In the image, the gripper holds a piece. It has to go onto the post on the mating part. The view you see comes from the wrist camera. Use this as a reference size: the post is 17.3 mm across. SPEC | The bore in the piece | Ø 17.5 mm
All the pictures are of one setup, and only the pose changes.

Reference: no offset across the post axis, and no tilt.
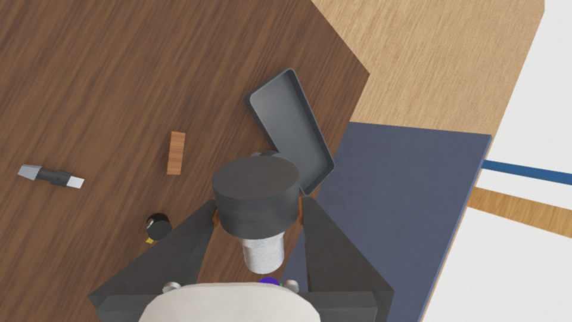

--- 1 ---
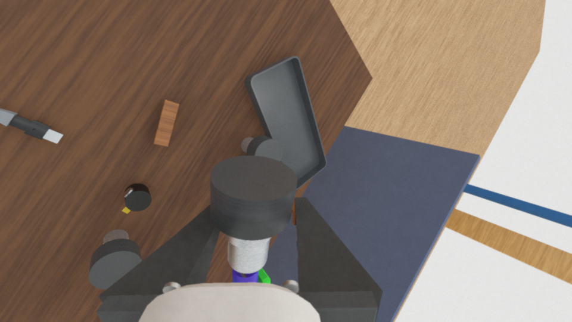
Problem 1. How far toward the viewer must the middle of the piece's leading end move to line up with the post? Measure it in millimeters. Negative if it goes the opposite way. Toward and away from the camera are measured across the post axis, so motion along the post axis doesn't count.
-1
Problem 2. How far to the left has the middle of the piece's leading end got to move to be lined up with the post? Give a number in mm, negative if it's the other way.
1
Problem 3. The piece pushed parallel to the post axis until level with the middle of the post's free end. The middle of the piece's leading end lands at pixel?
(247, 267)
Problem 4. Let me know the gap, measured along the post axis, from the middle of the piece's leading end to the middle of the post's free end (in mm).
11

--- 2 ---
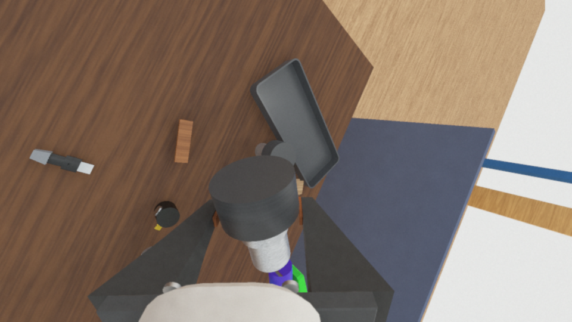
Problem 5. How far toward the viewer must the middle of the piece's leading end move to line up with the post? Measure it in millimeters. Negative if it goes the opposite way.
-7
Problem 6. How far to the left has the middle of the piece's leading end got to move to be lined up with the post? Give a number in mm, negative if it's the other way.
-5
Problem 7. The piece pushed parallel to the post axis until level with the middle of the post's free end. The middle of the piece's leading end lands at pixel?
(272, 274)
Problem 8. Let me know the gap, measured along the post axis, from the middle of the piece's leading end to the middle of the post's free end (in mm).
19

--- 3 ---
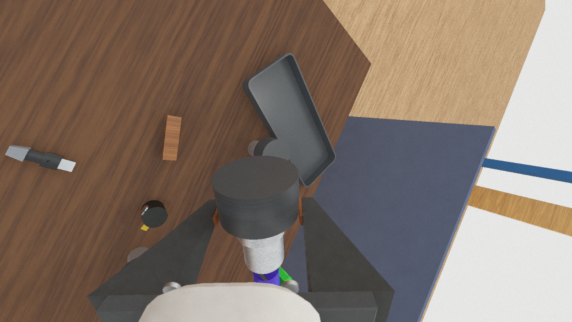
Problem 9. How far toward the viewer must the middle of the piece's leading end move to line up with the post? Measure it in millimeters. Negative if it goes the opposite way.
0
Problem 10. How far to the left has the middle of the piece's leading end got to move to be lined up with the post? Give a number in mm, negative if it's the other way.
0
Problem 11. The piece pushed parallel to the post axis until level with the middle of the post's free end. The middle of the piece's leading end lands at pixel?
(265, 268)
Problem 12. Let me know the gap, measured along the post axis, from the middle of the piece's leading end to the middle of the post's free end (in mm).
11
